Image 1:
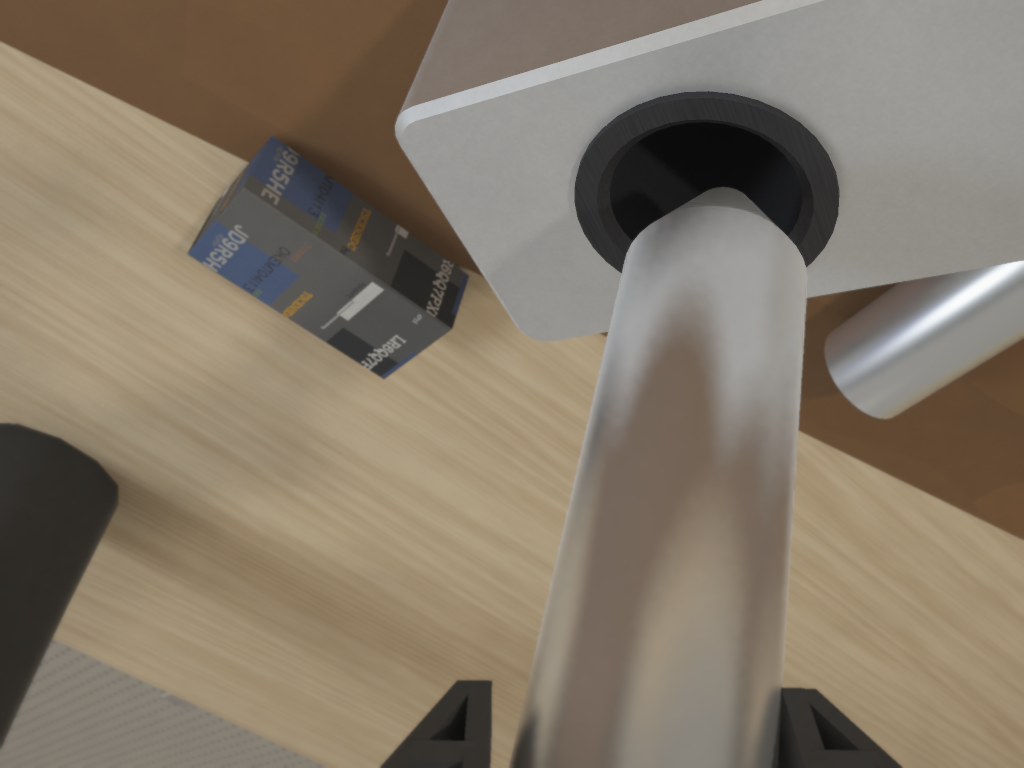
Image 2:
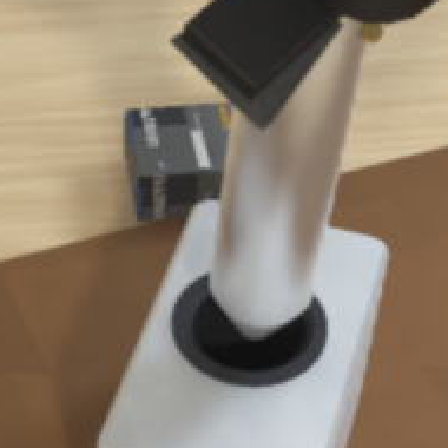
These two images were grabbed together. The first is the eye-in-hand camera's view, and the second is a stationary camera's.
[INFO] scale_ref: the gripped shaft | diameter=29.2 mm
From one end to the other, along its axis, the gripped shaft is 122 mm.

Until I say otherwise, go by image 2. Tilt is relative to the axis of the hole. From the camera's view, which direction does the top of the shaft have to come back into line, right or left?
Left
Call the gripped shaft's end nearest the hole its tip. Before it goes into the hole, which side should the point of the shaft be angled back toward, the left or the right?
It should be angled back toward the right.
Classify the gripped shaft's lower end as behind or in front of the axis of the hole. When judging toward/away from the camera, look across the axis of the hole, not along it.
In front
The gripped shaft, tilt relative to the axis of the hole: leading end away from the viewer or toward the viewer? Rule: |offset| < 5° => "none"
none
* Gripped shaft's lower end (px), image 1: [723, 210]
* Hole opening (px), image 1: [702, 207]
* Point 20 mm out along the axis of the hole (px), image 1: [691, 287]
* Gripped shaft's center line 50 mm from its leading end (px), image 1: [690, 434]
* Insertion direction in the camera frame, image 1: [0.20, -0.76, 0.61]
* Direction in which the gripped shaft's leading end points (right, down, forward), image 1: [0.22, -0.74, 0.64]
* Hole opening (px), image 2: [249, 322]
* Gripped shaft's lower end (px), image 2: [254, 325]
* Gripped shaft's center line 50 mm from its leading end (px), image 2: [276, 199]
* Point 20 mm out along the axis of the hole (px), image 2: [255, 275]
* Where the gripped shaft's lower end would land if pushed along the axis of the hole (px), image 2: [253, 336]
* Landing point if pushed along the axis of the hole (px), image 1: [725, 192]
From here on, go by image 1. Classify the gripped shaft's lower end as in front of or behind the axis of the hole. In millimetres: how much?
In front, 4 mm
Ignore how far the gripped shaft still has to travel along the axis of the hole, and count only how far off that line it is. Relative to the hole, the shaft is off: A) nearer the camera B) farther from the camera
A
